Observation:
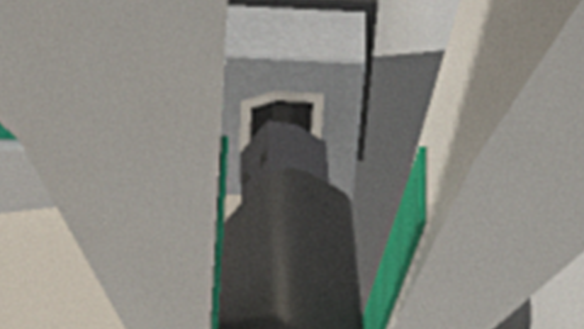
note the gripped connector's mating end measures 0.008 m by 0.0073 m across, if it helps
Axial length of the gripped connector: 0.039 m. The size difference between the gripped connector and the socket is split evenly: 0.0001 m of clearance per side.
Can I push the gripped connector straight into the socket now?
No. Swing the gripped connector's rear end 5° left and 9° toward the camera, pivoting on its tip. Turn it 33° counterclockwise, as seen from its rear end. Shift the gripped connector 4 mm away from the camera. Then slide it straight in.
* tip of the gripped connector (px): (279, 149)
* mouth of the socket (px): (280, 130)
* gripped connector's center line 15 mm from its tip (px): (283, 239)
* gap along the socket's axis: 11 mm
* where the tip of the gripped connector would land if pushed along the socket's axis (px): (284, 101)
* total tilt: 11°
